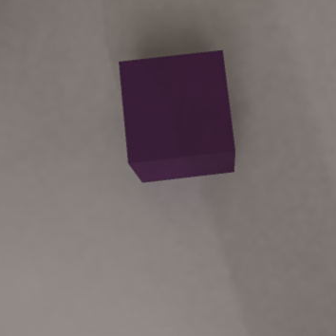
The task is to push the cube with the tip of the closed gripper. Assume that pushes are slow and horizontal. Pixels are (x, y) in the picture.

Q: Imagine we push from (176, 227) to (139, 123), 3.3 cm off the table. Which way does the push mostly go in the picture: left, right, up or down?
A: up

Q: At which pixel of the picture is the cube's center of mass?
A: (180, 120)

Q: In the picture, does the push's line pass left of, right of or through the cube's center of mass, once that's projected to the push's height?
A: Left of it

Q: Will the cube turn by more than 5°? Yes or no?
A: Yes
